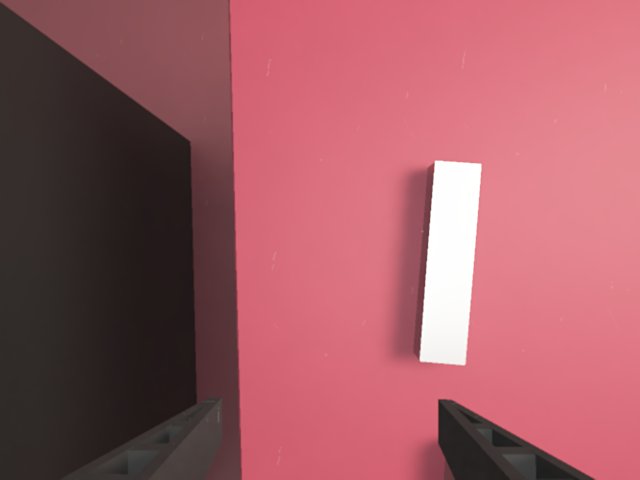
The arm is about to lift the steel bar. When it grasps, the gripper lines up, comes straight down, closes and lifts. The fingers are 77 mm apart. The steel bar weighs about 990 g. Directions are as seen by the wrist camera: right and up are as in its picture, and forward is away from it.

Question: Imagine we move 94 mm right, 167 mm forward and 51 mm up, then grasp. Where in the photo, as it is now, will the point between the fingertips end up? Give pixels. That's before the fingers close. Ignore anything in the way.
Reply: [442, 257]

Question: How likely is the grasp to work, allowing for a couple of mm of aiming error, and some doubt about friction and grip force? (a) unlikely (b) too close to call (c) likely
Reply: c
